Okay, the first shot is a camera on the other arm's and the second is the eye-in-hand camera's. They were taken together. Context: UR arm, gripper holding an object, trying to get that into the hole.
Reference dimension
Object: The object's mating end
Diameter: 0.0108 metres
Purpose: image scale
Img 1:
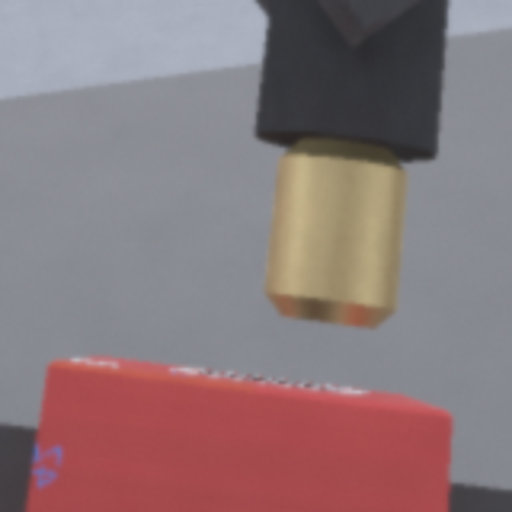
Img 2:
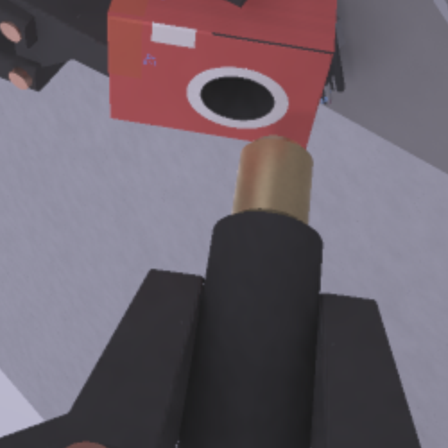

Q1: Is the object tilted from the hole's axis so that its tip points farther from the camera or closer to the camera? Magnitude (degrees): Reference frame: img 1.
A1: 0 degrees

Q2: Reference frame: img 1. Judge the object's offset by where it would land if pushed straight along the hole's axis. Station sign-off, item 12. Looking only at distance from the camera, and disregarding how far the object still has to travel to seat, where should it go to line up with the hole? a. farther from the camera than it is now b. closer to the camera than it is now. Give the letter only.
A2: b

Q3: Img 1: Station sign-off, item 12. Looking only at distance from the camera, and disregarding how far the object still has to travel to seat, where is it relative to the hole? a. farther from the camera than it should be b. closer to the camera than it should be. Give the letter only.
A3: a
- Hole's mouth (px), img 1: (269, 380)
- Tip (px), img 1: (328, 322)
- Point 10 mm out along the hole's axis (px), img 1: (282, 243)
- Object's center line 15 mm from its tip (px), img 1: (346, 135)
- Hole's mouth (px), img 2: (237, 98)
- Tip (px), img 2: (277, 149)
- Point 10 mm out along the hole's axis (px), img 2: (228, 157)
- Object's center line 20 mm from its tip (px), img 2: (262, 282)
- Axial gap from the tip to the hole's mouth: 4.8 mm
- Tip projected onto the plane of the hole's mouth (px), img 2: (280, 122)
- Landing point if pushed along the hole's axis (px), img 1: (322, 385)
